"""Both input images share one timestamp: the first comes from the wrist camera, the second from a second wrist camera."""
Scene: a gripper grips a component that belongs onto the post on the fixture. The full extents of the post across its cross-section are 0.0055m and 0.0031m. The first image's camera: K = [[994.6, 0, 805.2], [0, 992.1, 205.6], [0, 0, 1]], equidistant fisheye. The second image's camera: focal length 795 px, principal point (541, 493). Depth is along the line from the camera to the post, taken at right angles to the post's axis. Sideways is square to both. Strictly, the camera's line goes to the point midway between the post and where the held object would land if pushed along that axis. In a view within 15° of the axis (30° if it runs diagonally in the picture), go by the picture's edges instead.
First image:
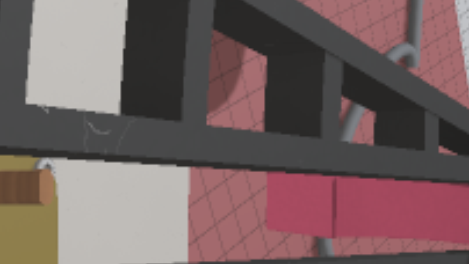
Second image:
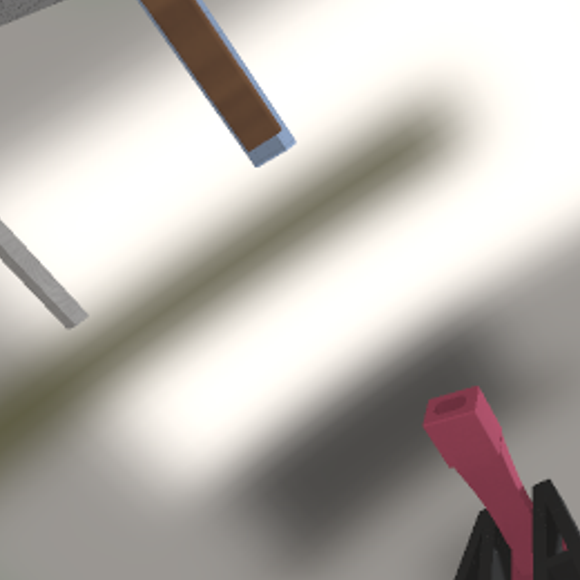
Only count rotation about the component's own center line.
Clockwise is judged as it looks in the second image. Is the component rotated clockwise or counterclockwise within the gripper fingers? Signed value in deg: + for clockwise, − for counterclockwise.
10

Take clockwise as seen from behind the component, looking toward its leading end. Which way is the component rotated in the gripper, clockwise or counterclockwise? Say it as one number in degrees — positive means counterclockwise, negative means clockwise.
10
